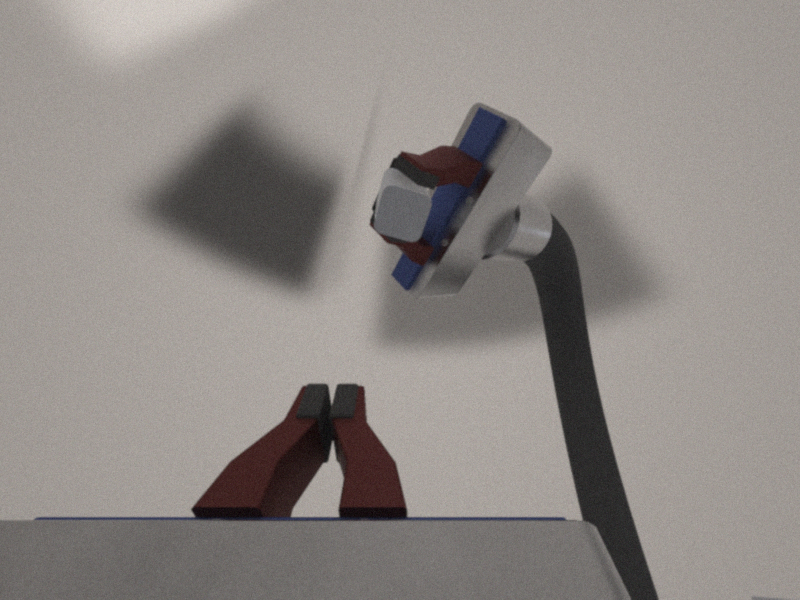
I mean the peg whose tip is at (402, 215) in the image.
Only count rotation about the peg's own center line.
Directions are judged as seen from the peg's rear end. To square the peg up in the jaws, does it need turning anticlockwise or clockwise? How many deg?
9° anticlockwise

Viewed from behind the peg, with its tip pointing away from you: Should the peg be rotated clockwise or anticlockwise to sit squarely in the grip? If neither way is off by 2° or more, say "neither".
anticlockwise

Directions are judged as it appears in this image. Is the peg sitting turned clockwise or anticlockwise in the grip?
anticlockwise
